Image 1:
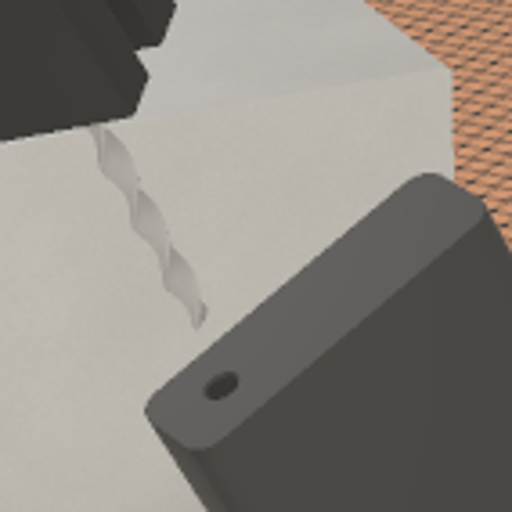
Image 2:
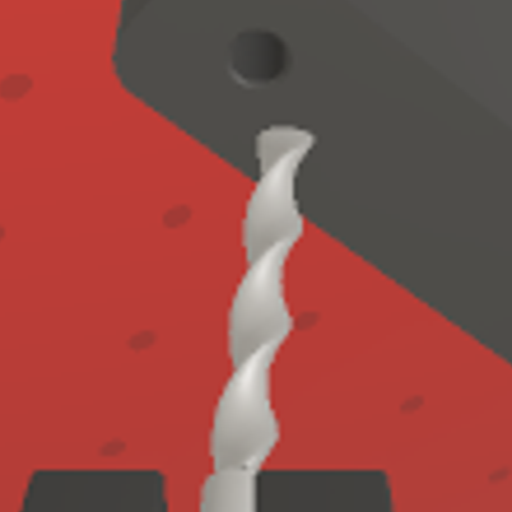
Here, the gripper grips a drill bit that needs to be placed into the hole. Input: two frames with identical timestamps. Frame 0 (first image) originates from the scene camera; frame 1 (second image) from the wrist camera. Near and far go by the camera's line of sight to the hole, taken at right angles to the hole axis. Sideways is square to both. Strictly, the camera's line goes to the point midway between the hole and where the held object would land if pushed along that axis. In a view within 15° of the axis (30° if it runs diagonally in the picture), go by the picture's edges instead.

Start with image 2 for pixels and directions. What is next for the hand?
Swing the drill bit's rear end 3.8° right and 6.0° toward the camera, pivoting on its leading end. Shift the drill bit 2 mm left and 1 mm toward the camera. Then guide it straight in.
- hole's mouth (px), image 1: (221, 385)
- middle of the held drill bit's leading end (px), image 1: (199, 317)
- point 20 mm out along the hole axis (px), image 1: (142, 259)
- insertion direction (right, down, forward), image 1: [0.39, 0.63, 0.68]
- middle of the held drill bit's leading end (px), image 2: (286, 138)
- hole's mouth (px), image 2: (258, 59)
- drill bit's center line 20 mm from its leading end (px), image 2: (258, 341)
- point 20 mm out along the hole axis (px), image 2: (250, 216)
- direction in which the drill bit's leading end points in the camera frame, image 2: [0.07, -0.71, 0.70]
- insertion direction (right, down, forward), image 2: [0.00, -0.63, 0.77]
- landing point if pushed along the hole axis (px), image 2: (288, 73)
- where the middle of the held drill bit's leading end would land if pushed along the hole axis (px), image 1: (233, 372)
